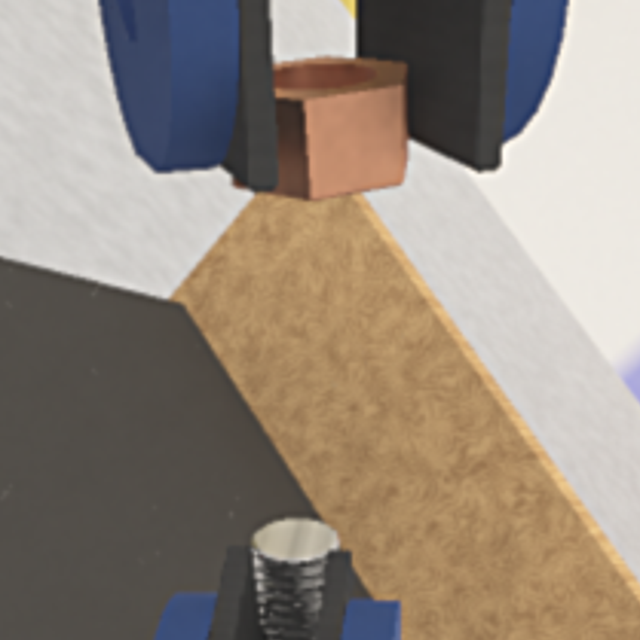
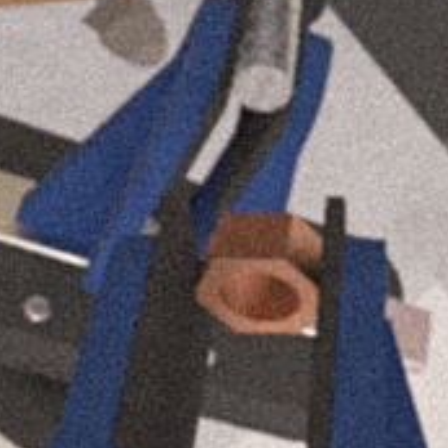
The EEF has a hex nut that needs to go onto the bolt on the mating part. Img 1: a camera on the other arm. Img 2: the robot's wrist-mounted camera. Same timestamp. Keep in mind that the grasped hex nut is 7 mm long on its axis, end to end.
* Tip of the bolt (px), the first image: (295,538)
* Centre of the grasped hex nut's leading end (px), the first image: (322,173)
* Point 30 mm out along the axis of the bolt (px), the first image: (280,182)
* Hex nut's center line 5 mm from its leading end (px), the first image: (318,103)
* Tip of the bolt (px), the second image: (261,89)
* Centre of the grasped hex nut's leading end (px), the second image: (269,249)
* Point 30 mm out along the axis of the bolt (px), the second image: (235,258)
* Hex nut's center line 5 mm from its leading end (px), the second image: (262,284)
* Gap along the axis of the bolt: 30.0 mm
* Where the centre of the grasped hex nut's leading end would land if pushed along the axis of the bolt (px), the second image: (290,79)
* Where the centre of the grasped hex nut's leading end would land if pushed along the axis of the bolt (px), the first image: (331,522)
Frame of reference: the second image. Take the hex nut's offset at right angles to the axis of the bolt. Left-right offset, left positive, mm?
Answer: -3.6 mm
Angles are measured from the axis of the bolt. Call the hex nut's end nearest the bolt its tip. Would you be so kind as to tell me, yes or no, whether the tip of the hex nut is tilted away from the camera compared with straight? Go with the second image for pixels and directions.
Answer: No
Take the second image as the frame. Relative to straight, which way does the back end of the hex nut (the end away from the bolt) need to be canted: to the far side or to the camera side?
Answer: Camera side
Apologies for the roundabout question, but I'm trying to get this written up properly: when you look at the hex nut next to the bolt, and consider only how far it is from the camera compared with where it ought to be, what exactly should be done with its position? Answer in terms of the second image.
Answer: Move it farther from the camera
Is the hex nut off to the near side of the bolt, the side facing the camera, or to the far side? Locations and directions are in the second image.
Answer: near
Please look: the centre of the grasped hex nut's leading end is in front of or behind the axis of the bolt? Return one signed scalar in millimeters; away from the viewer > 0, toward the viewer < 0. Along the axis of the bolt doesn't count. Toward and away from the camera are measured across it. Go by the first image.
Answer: 2.9
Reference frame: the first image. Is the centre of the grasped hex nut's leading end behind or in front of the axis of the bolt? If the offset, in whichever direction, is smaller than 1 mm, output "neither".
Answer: Behind
